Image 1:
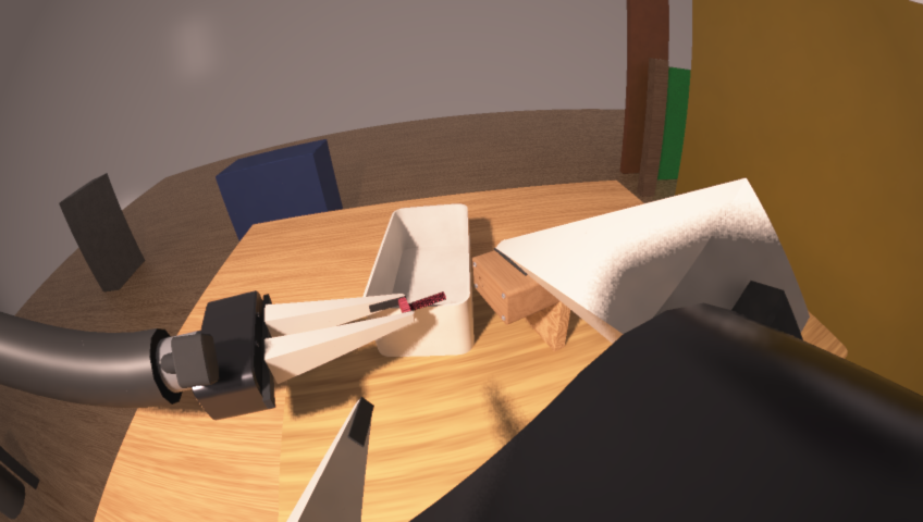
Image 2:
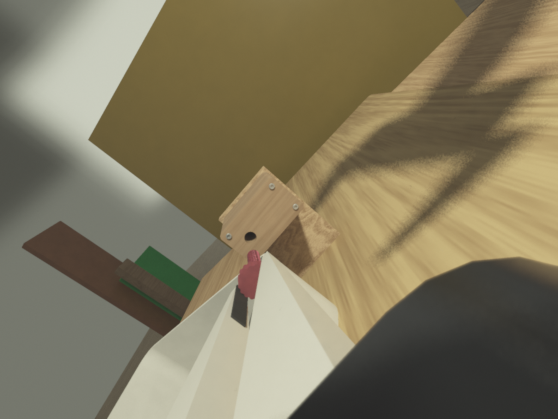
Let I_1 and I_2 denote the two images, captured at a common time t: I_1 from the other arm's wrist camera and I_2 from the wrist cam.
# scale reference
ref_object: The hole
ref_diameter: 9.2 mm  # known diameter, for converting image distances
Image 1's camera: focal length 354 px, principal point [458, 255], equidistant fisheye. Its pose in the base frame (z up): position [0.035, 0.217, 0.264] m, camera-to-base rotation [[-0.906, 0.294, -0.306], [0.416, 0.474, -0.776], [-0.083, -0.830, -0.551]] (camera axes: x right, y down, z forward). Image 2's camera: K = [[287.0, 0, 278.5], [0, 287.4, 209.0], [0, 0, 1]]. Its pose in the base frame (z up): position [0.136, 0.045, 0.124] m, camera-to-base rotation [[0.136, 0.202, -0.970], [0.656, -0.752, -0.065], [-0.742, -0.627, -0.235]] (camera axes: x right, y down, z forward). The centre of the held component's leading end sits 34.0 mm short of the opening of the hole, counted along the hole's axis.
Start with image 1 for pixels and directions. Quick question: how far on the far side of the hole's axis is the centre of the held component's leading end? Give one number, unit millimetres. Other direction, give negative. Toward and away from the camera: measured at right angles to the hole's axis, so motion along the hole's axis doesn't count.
1.1
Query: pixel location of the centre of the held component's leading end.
[444, 295]
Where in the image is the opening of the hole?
[481, 281]
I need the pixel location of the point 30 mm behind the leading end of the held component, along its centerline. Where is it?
[410, 307]
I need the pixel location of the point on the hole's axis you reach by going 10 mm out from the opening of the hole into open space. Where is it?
[470, 285]
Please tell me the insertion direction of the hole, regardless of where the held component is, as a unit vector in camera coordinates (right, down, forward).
[0.91, -0.29, 0.31]
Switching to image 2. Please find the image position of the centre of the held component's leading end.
[253, 255]
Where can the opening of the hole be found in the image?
[250, 237]
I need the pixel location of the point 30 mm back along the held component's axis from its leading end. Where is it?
[256, 275]
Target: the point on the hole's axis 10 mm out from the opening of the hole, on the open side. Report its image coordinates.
[251, 241]
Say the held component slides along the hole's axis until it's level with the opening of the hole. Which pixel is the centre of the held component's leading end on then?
[251, 239]
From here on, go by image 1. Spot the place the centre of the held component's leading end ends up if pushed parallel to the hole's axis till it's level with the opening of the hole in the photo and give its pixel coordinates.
[480, 282]
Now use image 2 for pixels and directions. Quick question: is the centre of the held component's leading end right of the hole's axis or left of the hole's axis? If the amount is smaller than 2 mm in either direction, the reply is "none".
none
